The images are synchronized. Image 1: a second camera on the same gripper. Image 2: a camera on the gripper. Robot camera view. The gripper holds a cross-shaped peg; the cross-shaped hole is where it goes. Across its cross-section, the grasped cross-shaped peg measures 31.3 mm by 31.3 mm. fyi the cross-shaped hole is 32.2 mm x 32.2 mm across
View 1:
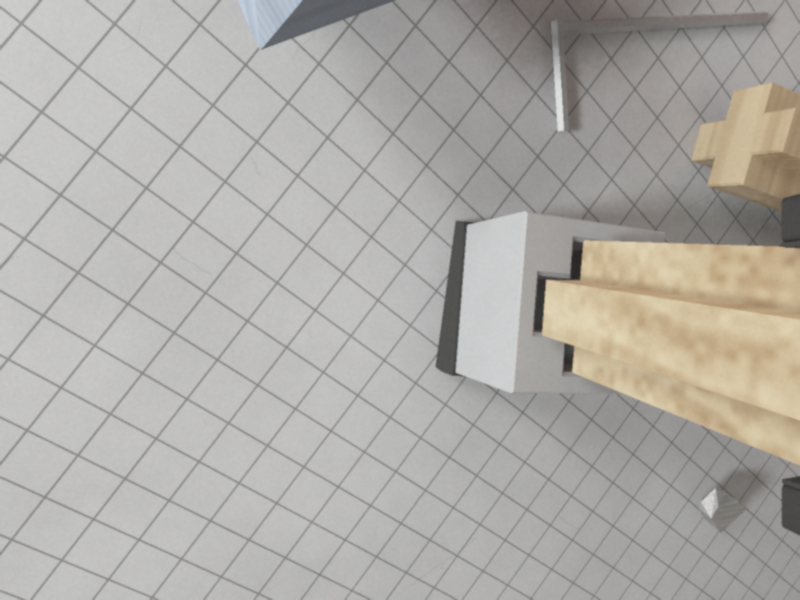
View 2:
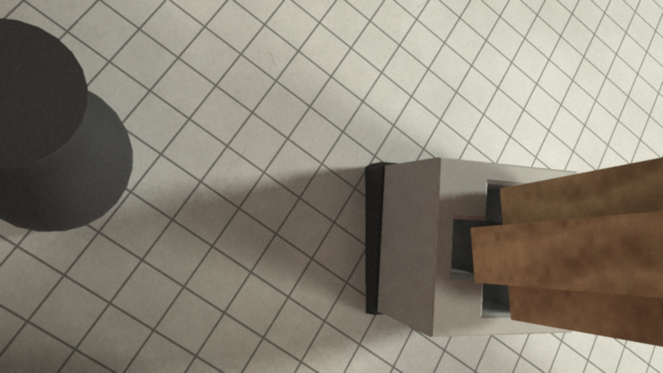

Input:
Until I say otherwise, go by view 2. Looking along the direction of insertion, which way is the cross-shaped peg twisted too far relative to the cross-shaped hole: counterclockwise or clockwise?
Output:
counterclockwise

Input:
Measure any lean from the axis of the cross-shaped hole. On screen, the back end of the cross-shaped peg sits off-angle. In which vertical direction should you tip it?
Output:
Down

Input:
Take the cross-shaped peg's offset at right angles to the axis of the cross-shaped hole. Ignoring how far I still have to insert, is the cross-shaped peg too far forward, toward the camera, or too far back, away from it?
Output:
It's too far back.

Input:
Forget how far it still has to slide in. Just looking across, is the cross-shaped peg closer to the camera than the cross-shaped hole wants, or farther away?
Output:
farther away

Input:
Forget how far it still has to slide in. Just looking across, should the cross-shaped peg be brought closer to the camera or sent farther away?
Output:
closer
